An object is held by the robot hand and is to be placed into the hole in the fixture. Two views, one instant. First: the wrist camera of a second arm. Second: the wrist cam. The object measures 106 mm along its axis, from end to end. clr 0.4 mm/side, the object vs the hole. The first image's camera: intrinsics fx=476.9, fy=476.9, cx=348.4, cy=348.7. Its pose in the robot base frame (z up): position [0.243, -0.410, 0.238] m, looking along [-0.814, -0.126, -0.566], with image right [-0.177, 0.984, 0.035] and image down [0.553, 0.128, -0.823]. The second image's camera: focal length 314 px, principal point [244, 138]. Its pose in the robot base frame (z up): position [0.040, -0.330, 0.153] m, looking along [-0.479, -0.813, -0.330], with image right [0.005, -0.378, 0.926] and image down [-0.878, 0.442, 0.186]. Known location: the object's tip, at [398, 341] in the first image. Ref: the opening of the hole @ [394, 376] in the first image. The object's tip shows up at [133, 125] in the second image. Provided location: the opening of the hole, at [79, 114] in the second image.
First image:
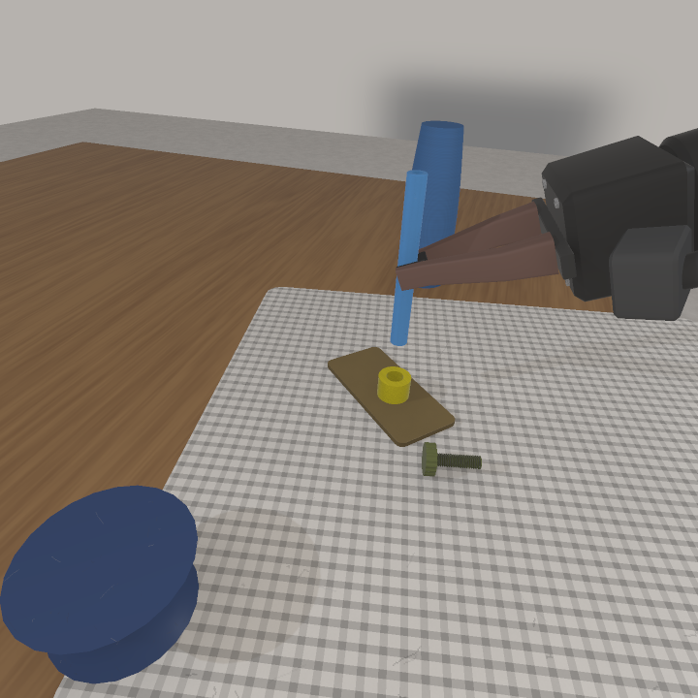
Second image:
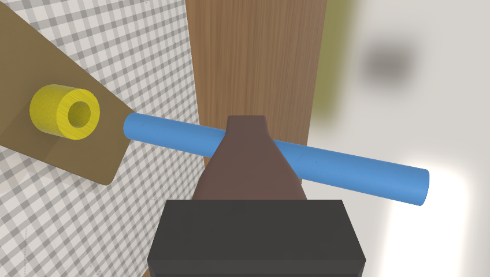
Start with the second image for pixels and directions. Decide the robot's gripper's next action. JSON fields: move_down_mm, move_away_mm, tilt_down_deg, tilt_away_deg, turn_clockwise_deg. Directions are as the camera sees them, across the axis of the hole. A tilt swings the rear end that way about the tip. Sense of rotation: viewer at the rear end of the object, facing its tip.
{"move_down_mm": 0.0, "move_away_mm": -0.2, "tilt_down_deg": 0, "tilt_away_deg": 0, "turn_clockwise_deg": 0}
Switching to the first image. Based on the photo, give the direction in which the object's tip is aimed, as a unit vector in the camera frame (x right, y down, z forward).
[-0.03, 0.82, 0.57]
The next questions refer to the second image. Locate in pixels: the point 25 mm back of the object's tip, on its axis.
[186, 137]
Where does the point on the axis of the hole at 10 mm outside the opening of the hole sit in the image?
[97, 118]
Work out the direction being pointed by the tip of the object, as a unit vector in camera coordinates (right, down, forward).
[-0.93, -0.19, 0.33]
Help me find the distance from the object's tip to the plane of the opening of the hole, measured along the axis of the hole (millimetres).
28.5
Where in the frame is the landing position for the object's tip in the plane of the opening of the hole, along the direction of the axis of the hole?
[80, 114]
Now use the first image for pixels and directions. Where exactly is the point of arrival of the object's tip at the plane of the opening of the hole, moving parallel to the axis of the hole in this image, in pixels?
[394, 376]
